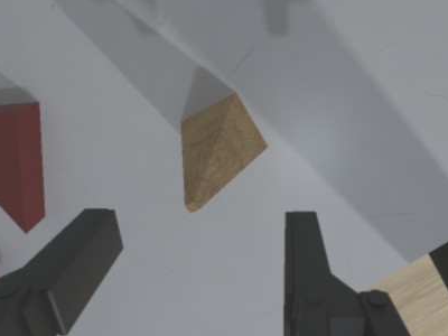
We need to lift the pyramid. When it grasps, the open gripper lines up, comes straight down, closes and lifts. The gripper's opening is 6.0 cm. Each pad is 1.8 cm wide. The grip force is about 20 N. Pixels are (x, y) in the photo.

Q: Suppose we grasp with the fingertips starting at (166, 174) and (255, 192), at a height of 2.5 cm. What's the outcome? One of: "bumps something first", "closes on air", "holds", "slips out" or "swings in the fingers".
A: slips out
